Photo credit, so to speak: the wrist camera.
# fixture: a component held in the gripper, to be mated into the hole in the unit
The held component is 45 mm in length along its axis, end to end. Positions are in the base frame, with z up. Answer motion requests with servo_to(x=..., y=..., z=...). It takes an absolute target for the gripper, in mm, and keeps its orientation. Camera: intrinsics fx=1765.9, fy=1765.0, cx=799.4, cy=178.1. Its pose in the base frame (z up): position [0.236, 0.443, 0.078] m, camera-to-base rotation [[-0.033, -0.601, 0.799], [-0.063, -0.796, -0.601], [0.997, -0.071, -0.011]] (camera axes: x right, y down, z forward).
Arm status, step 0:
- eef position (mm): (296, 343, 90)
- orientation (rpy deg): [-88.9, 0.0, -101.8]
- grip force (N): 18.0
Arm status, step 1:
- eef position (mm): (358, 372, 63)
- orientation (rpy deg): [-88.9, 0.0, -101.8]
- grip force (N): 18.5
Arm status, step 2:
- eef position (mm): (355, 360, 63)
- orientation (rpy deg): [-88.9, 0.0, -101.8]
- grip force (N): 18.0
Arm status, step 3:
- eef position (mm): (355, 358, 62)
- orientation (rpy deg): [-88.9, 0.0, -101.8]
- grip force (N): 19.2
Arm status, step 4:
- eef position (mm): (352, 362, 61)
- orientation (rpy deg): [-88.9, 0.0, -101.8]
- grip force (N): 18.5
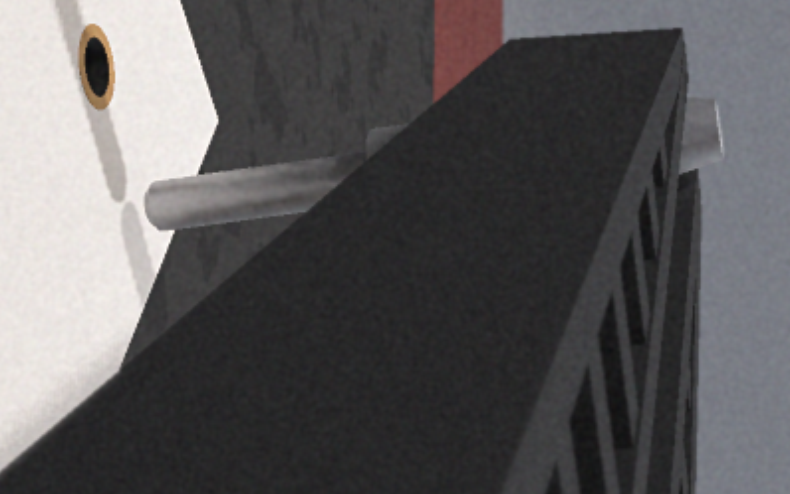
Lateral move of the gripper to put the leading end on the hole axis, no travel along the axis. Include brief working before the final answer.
Now at (352, 362, 61)
Move by (4, 11, 0)
x: 352 + 4 = 356
y: 362 + 11 = 373
z: 61 + 0 = 61
Answer: servo_to(x=356, y=373, z=61)

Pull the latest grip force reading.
18.5 N

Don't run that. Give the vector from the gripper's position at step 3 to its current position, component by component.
(-3, 4, -1)

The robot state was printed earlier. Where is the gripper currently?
(352, 362, 61)
